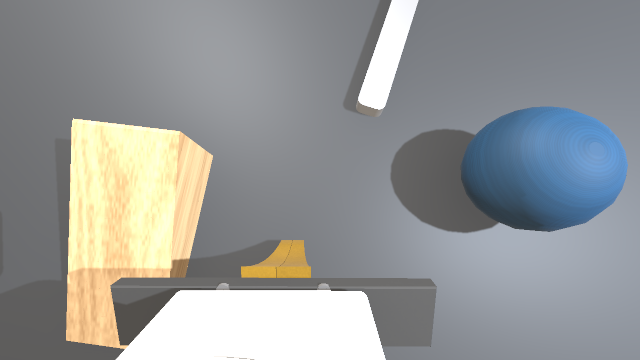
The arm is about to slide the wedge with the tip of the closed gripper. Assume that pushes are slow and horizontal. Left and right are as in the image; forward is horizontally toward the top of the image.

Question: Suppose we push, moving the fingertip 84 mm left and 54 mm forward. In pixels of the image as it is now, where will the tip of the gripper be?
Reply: (162, 155)

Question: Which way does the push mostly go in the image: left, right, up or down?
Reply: left

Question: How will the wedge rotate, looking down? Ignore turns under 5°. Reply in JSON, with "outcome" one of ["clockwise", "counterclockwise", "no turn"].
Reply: {"outcome": "counterclockwise"}
